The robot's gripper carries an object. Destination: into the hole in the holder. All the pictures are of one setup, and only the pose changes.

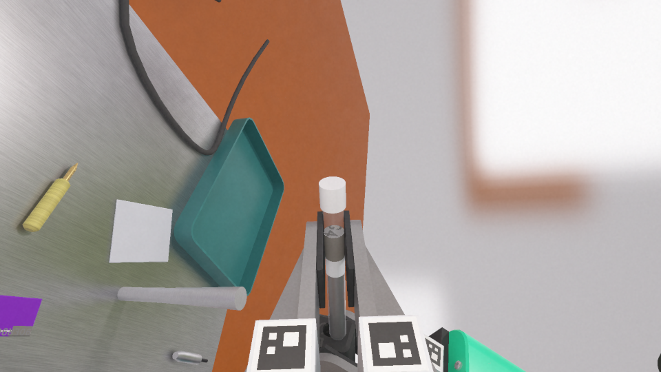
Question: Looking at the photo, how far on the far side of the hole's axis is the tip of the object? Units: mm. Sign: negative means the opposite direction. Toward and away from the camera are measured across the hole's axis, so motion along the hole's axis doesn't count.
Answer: -3
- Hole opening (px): (331,329)
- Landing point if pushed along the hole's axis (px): (337,333)

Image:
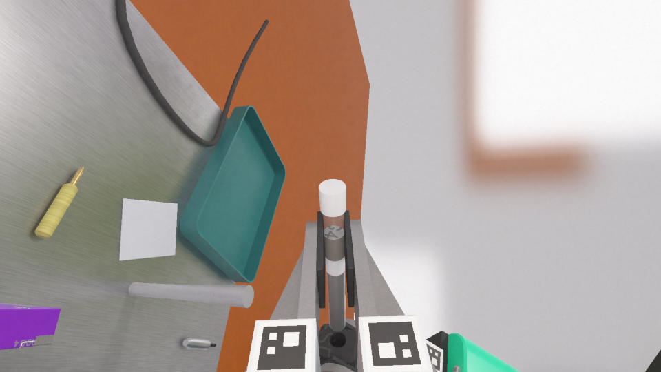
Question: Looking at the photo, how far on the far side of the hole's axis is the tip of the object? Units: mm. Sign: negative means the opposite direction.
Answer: 0
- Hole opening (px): (338,339)
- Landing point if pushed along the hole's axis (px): (338,339)

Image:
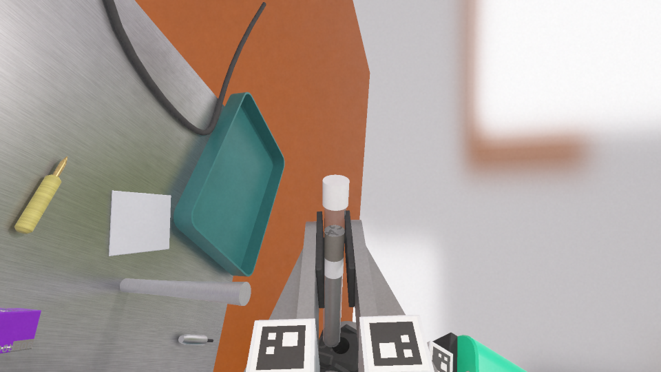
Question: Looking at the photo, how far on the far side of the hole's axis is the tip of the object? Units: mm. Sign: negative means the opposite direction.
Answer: 0
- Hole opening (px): (340,345)
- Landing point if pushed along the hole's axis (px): (331,344)

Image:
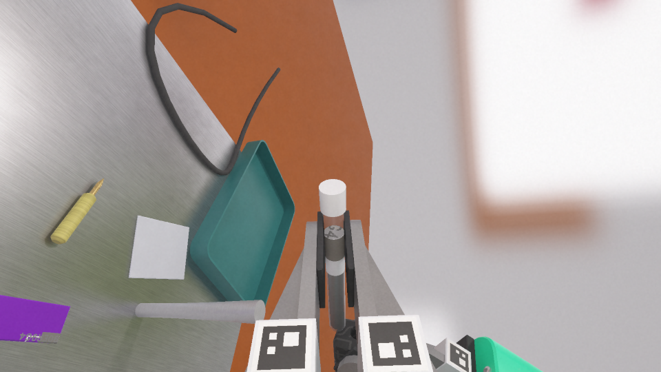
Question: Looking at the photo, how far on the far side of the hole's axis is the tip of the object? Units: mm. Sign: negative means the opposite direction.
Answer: 3
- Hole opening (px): (358,332)
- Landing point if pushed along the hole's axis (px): (337,328)

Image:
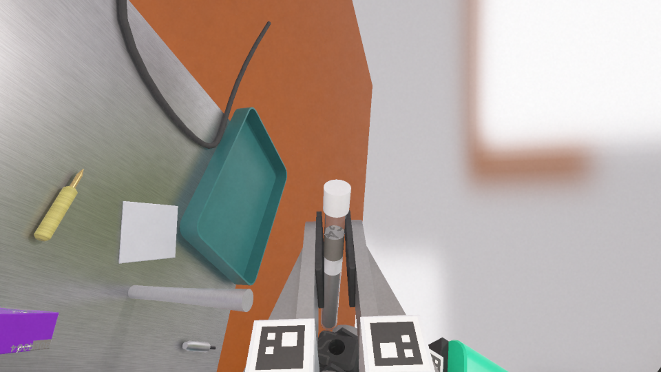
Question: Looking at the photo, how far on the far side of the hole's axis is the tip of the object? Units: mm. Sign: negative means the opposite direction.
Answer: 4
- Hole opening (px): (336,346)
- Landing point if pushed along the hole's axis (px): (329,339)

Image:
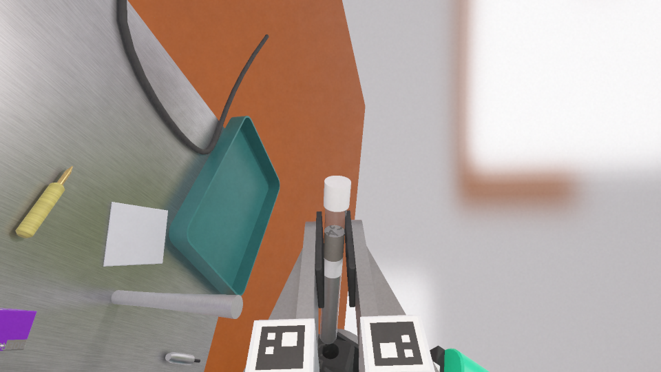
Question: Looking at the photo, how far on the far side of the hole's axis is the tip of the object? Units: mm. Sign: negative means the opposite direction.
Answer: 1
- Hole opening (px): (330,350)
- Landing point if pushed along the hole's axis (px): (328,349)

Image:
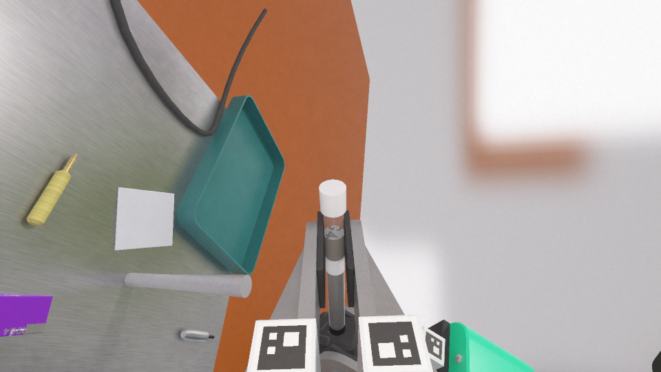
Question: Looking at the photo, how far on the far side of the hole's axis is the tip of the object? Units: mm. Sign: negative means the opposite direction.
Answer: 0
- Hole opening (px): (337,327)
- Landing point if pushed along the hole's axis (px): (337,327)
